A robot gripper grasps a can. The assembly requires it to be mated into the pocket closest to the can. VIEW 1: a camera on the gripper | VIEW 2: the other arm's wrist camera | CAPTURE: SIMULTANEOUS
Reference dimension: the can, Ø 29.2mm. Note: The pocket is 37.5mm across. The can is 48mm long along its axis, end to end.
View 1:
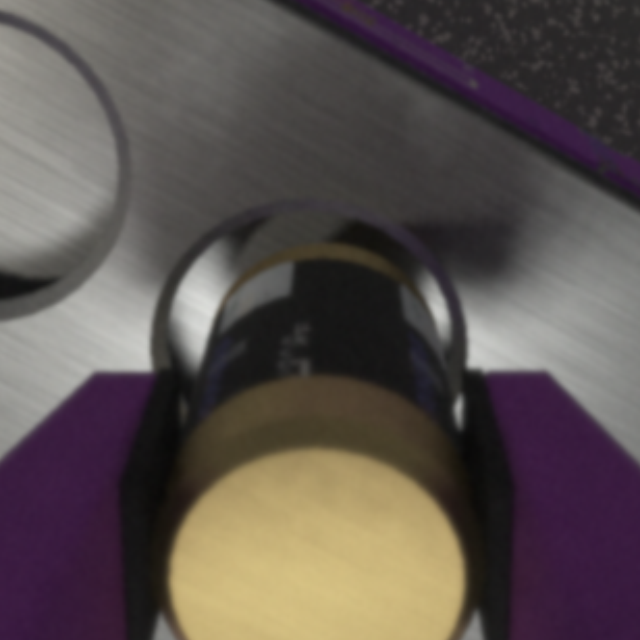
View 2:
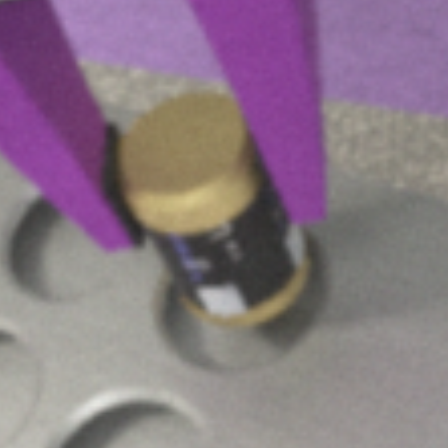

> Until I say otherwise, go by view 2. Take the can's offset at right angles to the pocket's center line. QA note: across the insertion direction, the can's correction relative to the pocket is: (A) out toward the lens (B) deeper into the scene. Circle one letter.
A

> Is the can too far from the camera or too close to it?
Too far from the camera, by 1.1 mm.
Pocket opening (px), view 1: (308, 351)
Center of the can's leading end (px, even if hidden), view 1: (324, 347)
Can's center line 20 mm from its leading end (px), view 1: (321, 423)
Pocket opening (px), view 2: (239, 291)
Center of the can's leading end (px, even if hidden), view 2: (245, 275)
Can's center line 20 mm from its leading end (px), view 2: (220, 224)
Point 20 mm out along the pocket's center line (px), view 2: (215, 242)
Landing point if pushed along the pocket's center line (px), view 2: (248, 282)
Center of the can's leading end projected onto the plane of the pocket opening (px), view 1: (324, 337)

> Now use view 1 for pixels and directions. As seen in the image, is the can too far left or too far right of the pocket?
Too far right

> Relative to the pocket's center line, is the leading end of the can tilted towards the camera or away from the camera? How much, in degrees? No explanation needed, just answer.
0 degrees

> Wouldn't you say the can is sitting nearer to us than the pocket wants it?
Yes

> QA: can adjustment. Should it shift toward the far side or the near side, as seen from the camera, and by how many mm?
Far side, 2.2 mm
